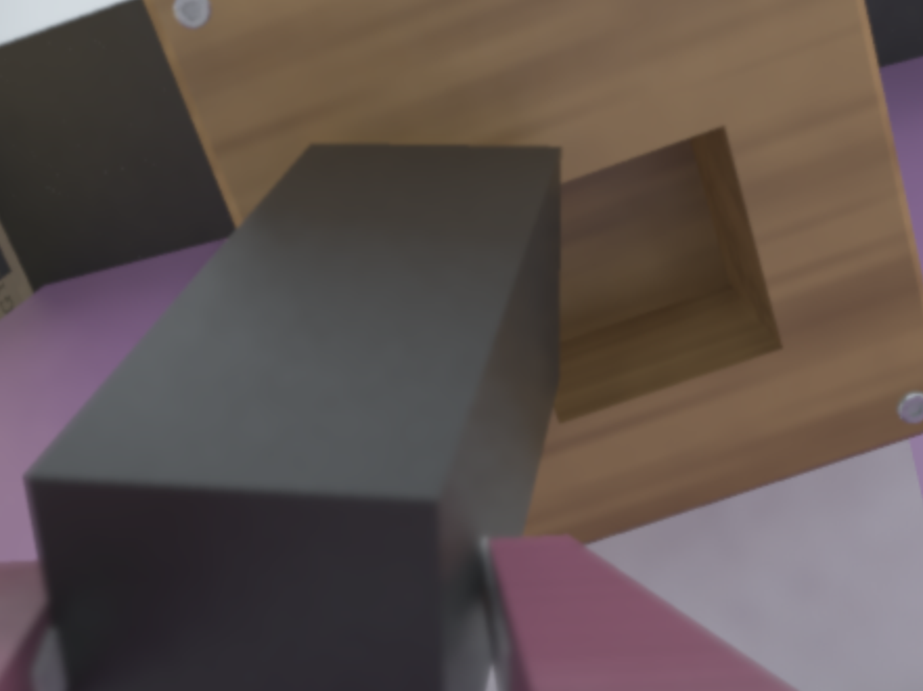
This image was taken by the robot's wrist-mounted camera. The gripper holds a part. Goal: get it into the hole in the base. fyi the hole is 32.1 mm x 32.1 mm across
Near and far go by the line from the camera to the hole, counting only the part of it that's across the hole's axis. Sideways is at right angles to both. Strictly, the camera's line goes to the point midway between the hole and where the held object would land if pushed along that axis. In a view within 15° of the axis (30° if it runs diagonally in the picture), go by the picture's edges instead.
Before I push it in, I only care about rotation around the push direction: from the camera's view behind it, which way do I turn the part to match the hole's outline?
Counterclockwise
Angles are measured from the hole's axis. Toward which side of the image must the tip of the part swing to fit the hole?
Left
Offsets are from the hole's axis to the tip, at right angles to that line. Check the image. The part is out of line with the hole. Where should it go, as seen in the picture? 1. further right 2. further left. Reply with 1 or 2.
1
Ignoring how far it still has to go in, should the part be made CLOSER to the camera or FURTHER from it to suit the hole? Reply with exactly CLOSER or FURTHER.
FURTHER
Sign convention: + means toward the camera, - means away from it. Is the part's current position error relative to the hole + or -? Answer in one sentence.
The error is +.
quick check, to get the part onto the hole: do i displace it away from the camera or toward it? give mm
away from the camera, 15.5 mm
